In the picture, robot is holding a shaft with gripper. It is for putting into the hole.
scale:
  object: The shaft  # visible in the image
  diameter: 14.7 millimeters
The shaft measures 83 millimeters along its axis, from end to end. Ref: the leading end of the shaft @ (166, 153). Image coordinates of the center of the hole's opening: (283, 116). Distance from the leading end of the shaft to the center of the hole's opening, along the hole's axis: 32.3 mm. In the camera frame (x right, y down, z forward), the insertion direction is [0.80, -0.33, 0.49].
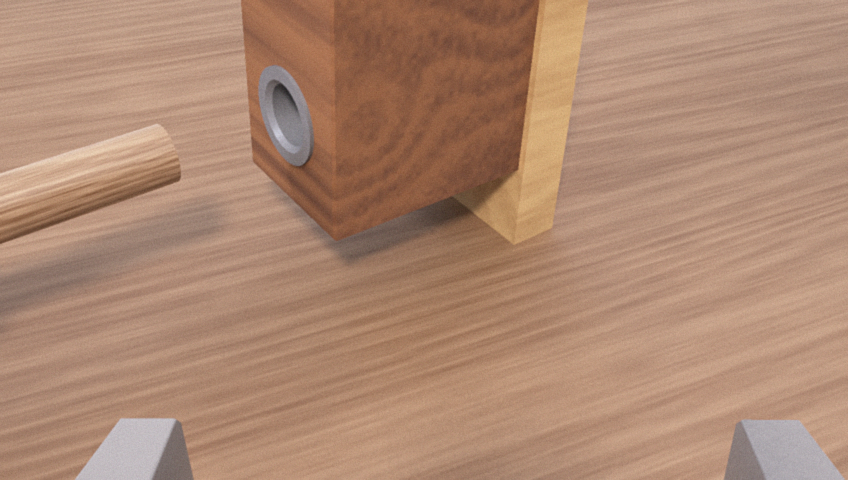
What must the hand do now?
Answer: It's lined up and straight, so push it straight in.
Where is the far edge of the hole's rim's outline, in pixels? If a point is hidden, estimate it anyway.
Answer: (271, 120)
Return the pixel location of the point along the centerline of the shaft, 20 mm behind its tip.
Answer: (87, 179)
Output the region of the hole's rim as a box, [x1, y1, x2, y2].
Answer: [267, 85, 300, 147]
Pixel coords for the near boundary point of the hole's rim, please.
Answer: (296, 112)
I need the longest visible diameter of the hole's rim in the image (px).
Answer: 66
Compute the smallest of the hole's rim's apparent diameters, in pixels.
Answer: 27
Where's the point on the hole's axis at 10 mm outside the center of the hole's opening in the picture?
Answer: (249, 127)
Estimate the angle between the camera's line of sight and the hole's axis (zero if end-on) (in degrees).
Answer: 66
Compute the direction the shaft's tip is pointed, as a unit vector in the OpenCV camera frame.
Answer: [0.80, -0.35, 0.49]
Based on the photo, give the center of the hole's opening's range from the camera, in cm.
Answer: 25.4 cm
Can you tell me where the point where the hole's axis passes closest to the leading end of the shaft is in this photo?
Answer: (166, 152)
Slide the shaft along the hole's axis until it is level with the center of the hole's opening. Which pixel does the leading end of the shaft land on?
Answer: (283, 117)
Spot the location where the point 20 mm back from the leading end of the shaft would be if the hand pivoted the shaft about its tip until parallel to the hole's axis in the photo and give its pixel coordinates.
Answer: (86, 178)
